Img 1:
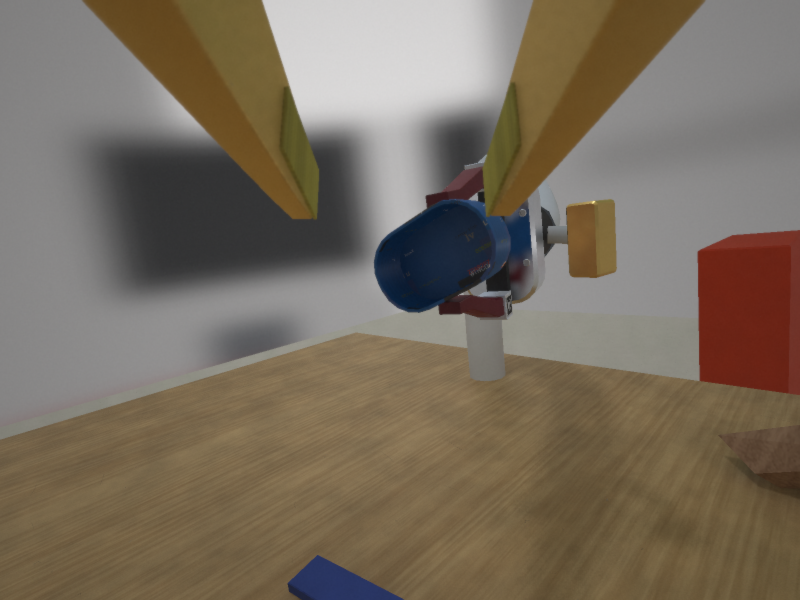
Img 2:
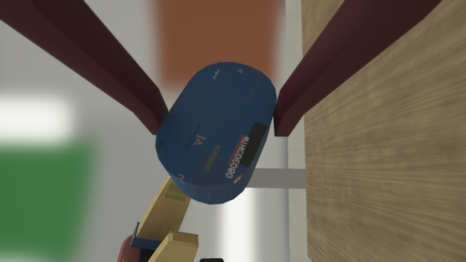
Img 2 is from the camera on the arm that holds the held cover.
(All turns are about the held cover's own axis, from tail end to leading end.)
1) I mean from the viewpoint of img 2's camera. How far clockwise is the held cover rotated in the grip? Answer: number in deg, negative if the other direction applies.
23
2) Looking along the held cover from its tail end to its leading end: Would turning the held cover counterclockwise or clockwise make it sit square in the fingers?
Counterclockwise
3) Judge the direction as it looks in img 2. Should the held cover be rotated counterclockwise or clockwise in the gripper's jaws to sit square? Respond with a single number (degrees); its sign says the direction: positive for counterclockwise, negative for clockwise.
23
